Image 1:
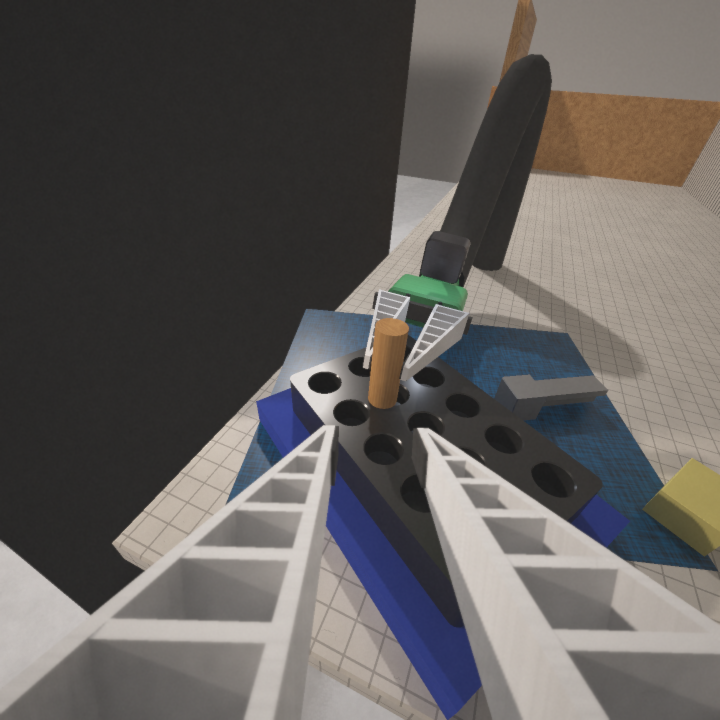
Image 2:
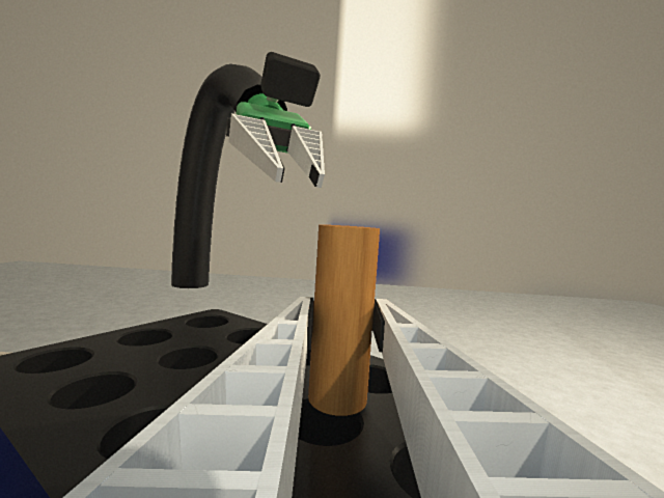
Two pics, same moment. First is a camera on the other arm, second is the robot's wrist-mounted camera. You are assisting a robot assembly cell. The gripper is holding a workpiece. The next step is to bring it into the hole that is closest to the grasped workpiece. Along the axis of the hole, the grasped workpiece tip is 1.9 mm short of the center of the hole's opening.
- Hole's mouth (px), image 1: (392, 393)
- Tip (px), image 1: (382, 398)
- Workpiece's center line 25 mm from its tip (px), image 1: (385, 375)
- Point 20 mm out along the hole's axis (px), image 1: (395, 375)
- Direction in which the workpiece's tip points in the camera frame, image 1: [-0.06, 0.79, 0.61]
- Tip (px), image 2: (337, 397)
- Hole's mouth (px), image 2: (324, 418)
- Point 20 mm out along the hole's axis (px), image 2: (327, 366)
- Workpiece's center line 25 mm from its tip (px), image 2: (341, 338)
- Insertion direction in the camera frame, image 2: [-0.06, 1.00, 0.06]
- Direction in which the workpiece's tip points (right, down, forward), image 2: [-0.06, 0.99, 0.08]
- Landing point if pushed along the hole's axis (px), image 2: (337, 402)
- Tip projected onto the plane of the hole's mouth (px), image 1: (382, 400)

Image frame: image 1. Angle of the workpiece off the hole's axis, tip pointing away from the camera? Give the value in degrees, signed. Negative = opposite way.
-1.1

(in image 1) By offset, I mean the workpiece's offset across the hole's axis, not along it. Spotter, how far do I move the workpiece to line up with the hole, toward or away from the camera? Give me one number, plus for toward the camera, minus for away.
-10.3 mm

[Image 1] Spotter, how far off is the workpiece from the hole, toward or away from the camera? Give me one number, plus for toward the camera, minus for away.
+10.3 mm

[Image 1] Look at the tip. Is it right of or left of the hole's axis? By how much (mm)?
7.8 mm left

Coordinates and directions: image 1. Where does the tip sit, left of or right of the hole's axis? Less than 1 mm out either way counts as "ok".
Left

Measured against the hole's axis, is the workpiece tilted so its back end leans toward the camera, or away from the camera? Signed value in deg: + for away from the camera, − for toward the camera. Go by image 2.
-1.2
